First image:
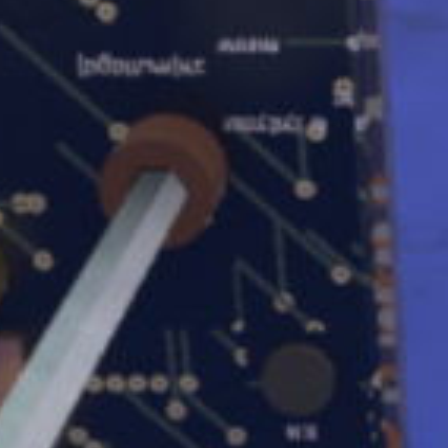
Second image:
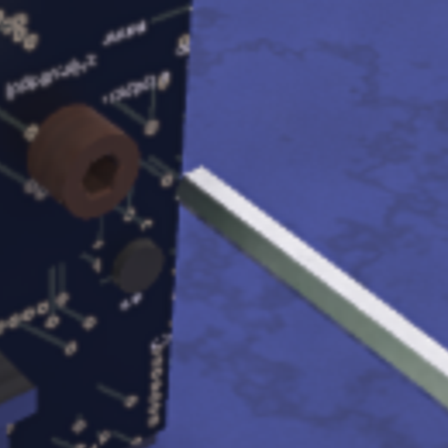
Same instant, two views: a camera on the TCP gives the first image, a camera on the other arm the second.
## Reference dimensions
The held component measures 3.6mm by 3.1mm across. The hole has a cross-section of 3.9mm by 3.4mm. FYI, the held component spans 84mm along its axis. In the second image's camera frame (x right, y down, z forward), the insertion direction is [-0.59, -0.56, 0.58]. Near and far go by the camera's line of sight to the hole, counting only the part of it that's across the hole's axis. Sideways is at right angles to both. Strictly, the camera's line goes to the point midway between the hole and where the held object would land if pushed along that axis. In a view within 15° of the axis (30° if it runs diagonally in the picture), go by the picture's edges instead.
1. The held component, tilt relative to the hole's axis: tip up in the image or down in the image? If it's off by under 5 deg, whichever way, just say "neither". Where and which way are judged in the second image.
neither
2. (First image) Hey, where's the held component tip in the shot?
[160, 192]
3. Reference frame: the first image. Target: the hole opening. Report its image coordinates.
[156, 193]
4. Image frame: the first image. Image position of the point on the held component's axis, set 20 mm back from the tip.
[93, 309]
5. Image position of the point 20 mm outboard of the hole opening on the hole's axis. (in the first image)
[93, 303]
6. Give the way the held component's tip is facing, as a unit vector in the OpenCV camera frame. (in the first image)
[0.00, -0.43, 0.90]
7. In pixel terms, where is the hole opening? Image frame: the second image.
[102, 176]
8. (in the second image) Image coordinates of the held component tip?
[190, 185]
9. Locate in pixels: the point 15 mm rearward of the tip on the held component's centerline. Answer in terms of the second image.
[315, 281]
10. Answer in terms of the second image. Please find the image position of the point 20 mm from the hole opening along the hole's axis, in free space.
[257, 300]
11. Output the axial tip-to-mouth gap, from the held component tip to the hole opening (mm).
8.7
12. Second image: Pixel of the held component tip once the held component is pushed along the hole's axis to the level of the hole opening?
[124, 135]
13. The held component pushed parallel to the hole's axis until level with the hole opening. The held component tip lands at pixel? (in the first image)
[185, 149]
